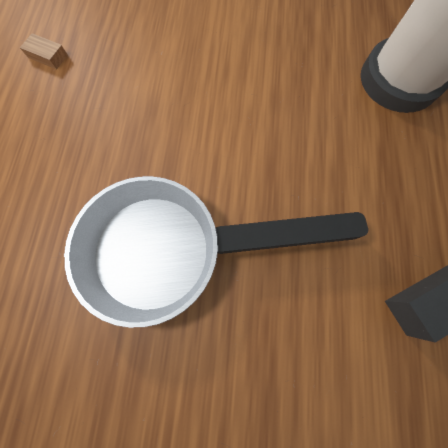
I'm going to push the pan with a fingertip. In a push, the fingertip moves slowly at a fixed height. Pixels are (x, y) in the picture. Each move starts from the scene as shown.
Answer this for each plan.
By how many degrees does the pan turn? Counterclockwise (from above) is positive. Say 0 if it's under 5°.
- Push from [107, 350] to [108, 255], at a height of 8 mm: -34
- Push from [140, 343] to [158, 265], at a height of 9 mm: 0
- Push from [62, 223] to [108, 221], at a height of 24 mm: -9
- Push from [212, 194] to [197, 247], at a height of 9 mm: -22
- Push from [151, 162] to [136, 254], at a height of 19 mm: 32
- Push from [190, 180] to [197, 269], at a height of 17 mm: -38
